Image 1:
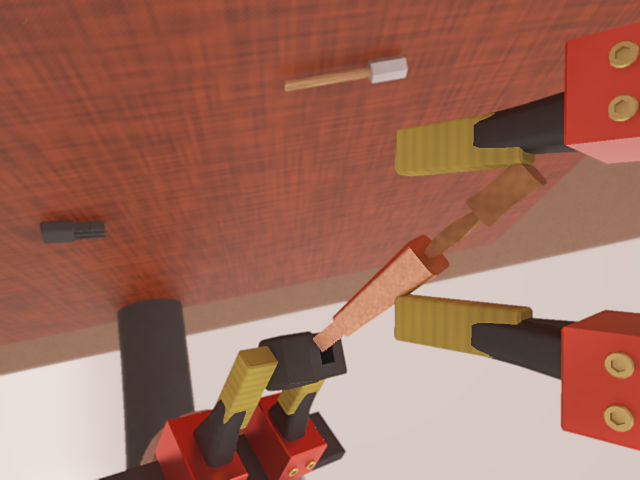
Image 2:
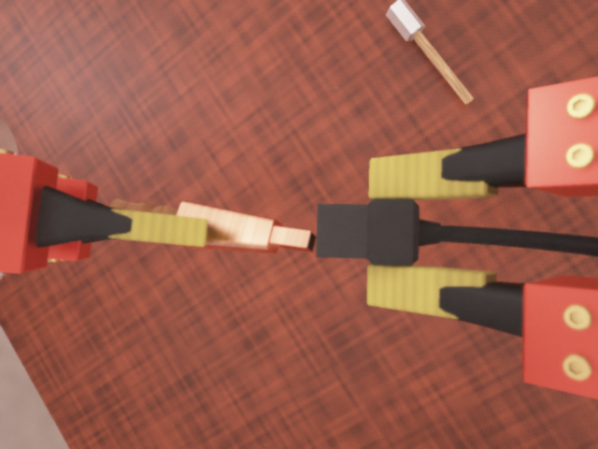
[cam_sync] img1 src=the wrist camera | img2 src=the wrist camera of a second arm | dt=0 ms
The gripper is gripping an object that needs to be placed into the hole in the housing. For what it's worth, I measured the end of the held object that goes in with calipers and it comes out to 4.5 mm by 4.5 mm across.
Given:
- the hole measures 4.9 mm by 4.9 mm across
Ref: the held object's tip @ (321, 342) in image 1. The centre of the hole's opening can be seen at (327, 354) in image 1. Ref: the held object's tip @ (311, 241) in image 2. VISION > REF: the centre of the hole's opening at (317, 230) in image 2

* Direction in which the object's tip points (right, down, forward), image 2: [0.89, 0.11, -0.44]
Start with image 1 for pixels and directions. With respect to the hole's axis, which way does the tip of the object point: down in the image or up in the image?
Down
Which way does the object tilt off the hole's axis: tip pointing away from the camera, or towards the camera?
Towards
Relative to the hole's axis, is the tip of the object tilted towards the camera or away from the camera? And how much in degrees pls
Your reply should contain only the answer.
Towards, 6°
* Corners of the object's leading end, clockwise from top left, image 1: (312, 338), (320, 333), (330, 346), (322, 352)
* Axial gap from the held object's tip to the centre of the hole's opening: 1.7 mm
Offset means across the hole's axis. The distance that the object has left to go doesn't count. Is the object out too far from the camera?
No
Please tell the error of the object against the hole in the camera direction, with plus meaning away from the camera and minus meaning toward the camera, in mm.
-3.0 mm
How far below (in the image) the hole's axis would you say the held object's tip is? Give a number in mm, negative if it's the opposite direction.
-3.4
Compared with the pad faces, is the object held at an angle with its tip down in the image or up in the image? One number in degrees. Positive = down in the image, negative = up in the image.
38
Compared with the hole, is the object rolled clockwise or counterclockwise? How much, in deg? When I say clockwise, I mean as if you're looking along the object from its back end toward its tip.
Counterclockwise, 17°
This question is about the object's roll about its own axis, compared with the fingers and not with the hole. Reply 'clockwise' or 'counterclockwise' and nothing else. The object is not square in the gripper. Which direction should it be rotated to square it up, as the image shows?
clockwise
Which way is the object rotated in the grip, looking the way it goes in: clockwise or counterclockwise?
counterclockwise
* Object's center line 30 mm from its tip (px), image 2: (217, 228)
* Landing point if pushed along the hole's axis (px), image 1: (317, 343)
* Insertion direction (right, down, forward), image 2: [1.00, 0.02, -0.08]
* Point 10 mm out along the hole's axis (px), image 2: (278, 229)
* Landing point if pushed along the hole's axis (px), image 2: (318, 242)
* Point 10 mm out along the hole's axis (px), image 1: (351, 350)
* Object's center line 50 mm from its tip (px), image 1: (455, 232)
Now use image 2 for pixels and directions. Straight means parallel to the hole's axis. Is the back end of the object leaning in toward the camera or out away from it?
away
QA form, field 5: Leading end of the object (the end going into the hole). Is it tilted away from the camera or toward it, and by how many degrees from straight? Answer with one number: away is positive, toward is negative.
-21°
